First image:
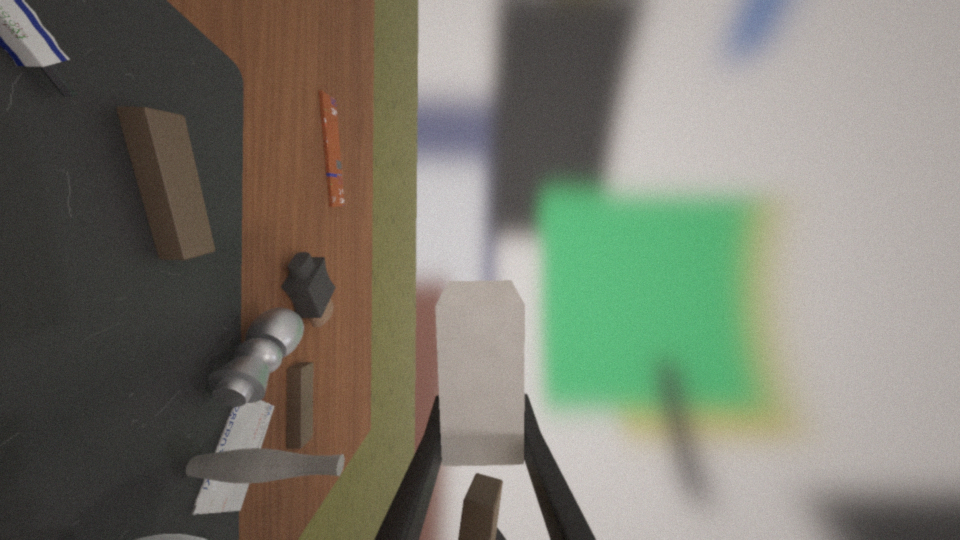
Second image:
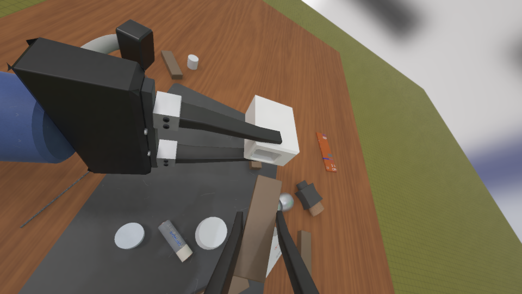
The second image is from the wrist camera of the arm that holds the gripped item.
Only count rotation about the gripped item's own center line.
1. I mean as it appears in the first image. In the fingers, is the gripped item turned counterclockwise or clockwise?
Counterclockwise
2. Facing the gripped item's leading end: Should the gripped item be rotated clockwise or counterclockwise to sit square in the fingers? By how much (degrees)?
Clockwise, 10°
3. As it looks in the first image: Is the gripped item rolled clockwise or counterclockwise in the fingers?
Counterclockwise
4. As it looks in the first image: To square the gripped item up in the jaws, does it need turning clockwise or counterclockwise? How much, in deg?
Clockwise, 10°
